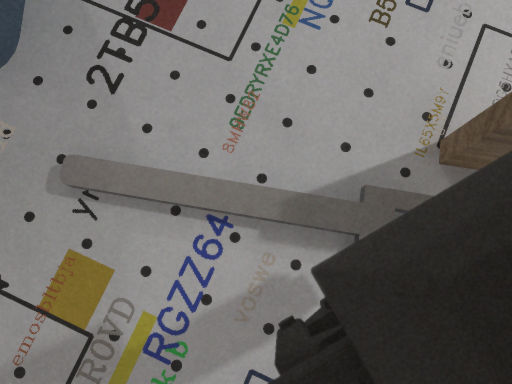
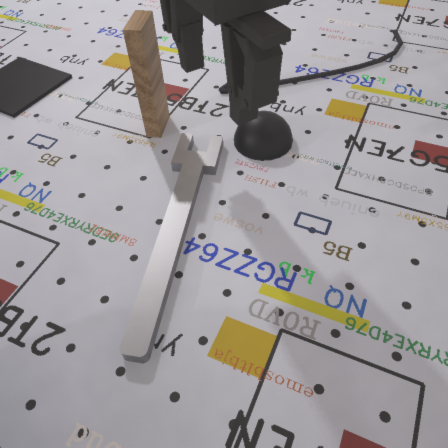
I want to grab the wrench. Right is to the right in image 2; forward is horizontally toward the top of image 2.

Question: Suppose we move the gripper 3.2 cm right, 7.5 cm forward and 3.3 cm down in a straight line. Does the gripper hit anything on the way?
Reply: No
